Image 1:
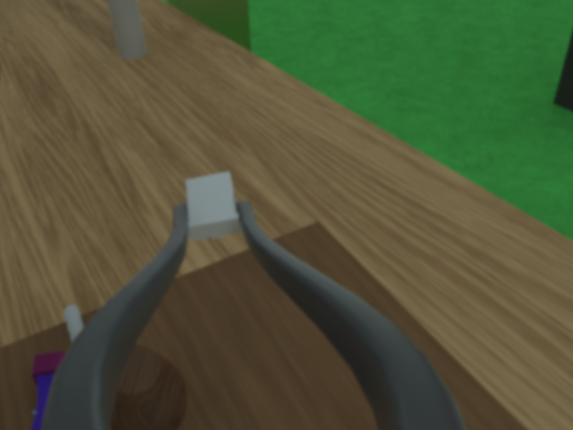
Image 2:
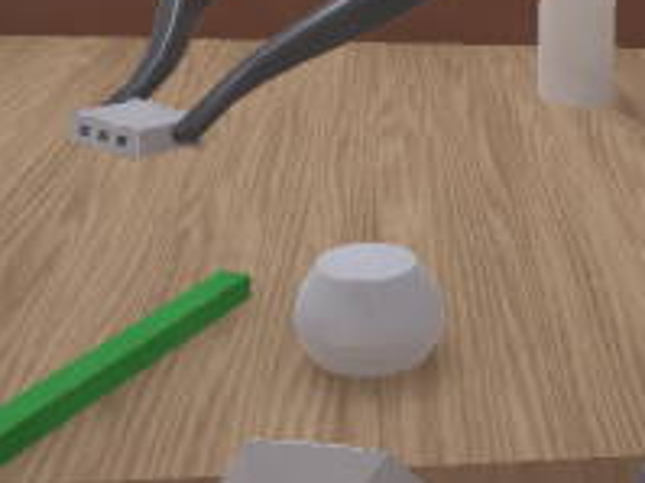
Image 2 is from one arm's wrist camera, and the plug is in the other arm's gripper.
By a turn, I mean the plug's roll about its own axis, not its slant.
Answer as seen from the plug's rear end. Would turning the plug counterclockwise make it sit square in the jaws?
No

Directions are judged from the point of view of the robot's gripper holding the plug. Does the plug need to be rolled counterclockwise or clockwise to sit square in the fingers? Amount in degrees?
Clockwise, 12 degrees
